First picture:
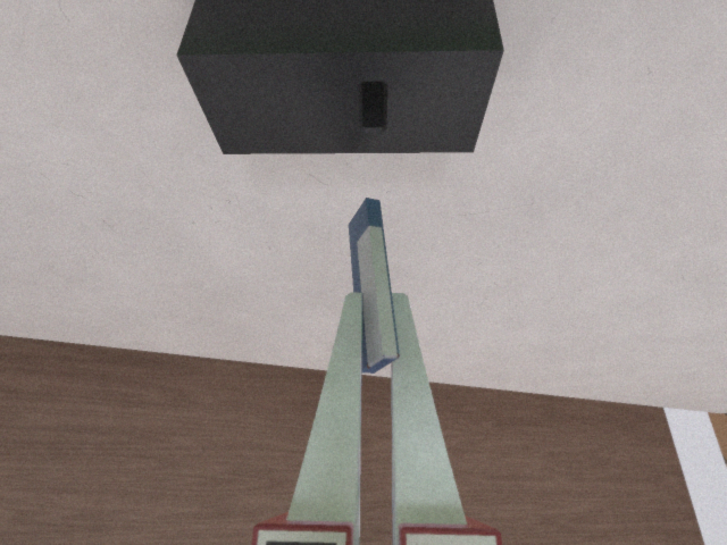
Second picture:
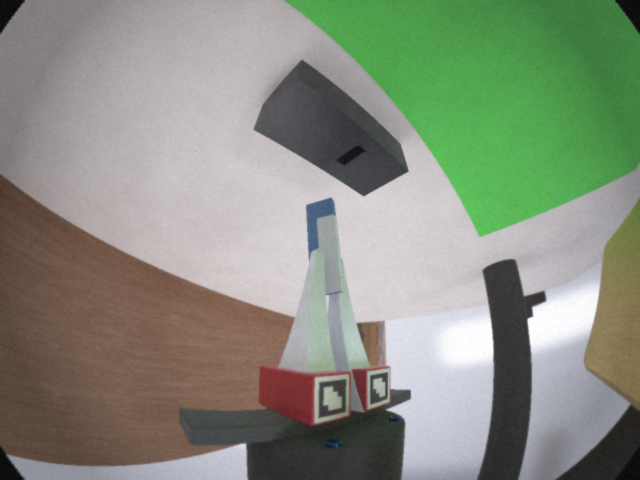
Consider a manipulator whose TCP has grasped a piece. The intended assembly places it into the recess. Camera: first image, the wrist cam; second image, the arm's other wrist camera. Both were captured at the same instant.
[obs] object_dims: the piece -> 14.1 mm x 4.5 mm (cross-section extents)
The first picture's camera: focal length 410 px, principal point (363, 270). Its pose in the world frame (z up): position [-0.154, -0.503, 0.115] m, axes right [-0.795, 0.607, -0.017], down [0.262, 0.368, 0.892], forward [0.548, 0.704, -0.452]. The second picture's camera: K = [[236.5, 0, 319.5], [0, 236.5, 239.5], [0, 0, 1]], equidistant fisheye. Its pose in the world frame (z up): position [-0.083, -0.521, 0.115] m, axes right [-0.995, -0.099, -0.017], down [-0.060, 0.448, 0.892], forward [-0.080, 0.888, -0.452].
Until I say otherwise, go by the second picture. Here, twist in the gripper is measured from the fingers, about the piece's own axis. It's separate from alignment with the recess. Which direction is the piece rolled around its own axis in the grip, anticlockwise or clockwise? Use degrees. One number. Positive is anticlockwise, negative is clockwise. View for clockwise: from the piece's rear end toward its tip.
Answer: -25
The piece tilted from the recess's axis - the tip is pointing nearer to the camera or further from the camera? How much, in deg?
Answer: nearer, 3°
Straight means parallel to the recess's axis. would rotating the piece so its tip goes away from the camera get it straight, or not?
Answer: yes
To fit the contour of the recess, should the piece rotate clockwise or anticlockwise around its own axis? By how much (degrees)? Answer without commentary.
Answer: anticlockwise, 25°
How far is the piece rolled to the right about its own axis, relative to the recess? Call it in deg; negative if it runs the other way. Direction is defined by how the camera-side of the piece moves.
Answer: 25
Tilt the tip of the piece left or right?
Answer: Right
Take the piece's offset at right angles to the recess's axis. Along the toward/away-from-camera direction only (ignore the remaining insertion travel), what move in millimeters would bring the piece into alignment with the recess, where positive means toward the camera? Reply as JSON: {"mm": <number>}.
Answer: {"mm": 12.0}
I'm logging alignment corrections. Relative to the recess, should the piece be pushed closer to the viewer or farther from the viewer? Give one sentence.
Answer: It should be pushed closer to the viewer.
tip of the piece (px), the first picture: (363, 211)
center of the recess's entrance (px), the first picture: (373, 108)
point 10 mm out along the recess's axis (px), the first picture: (372, 135)
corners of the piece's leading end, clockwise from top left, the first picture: (366, 196), (378, 199), (360, 224), (349, 222)
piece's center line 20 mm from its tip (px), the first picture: (369, 270)
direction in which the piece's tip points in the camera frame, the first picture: [-0.08, -0.88, 0.47]
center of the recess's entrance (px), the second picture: (350, 157)
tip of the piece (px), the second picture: (320, 202)
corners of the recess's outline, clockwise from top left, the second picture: (335, 161), (357, 146), (365, 152), (343, 167)
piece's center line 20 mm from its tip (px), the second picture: (323, 238)
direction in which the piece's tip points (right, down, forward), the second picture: [-0.07, -0.91, 0.40]
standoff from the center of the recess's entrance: 20.3 mm
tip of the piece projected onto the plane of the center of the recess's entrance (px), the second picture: (320, 173)
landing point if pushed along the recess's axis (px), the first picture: (364, 159)
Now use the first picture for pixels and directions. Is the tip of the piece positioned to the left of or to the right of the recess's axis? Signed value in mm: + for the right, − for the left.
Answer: -2.3
